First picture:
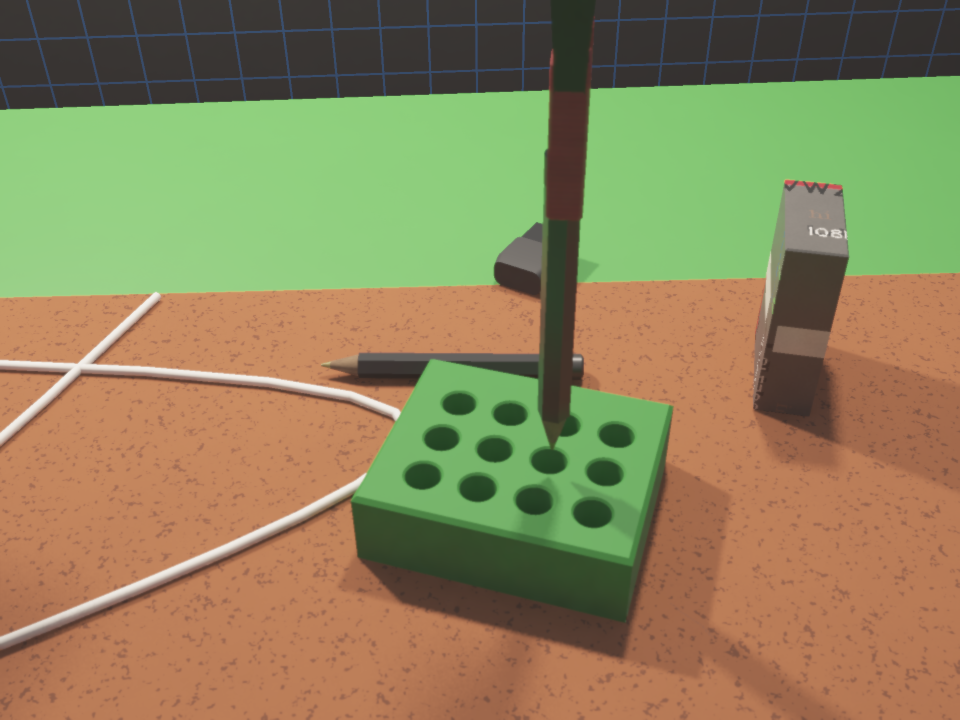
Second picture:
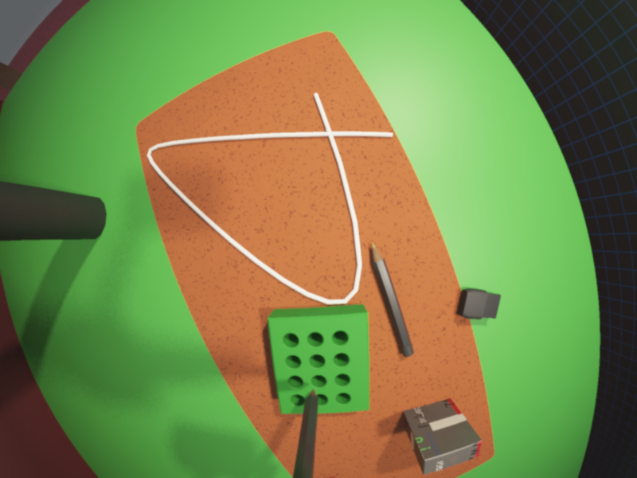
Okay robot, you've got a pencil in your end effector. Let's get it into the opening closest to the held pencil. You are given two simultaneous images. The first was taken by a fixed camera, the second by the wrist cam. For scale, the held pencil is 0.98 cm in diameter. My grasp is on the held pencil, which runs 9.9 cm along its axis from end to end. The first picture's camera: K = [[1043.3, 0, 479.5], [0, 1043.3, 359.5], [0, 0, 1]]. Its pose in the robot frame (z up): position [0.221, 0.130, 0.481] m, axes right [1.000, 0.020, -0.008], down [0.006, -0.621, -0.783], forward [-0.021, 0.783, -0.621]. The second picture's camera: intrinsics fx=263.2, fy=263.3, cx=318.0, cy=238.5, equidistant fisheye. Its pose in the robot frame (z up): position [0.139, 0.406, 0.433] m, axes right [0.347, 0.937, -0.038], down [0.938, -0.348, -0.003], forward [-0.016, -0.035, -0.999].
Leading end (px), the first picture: (552, 448)
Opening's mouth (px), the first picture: (549, 459)
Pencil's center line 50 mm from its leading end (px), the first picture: (557, 313)
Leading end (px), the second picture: (313, 389)
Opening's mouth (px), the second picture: (318, 381)
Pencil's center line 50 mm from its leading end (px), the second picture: (308, 433)
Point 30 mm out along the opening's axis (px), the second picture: (316, 404)
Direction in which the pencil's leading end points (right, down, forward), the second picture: [0.04, 0.01, 1.00]
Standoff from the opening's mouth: 8.5 mm
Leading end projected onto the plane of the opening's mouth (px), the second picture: (313, 383)
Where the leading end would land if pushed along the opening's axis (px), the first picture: (551, 468)
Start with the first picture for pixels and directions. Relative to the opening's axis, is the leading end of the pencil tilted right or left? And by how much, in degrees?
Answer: Right, 0.2°
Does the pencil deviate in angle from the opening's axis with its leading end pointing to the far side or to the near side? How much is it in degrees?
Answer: Near side, 0.1°
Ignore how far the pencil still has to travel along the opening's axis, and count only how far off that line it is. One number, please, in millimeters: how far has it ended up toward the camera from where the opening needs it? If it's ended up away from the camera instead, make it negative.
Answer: +3.9 mm
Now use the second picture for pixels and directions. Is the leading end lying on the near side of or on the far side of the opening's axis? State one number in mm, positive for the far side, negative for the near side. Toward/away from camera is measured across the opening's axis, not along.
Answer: 2.0
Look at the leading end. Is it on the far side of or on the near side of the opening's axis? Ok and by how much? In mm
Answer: Far side, 2.0 mm
